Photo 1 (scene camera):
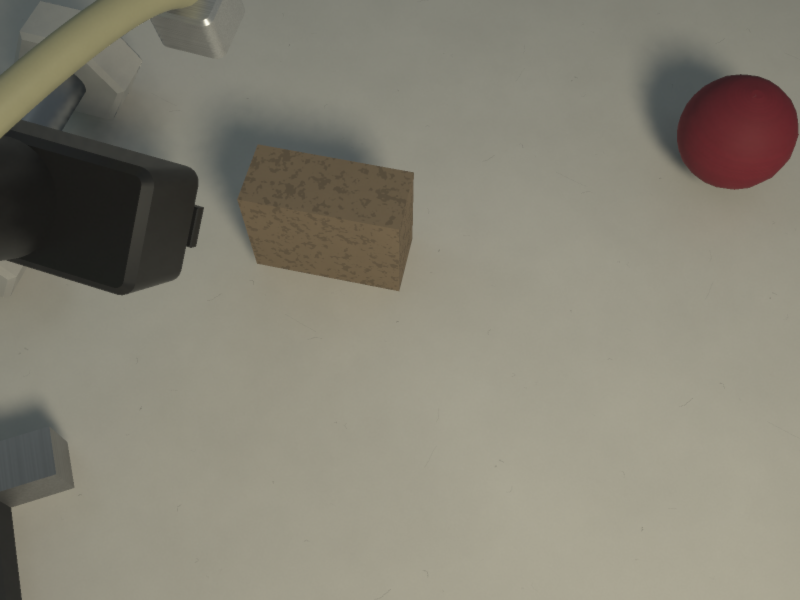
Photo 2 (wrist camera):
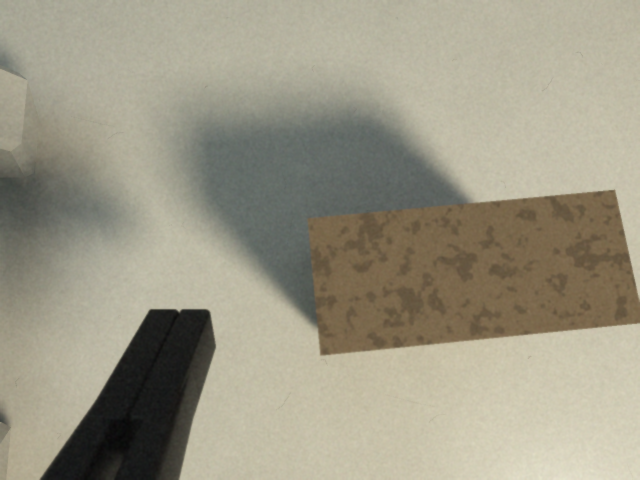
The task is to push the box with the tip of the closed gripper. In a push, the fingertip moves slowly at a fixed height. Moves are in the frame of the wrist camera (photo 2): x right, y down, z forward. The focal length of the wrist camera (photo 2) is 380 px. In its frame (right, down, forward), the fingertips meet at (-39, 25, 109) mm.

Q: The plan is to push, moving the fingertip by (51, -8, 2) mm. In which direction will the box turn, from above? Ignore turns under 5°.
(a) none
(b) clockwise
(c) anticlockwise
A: a

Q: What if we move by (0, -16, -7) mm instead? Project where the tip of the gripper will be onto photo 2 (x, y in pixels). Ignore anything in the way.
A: (174, 273)
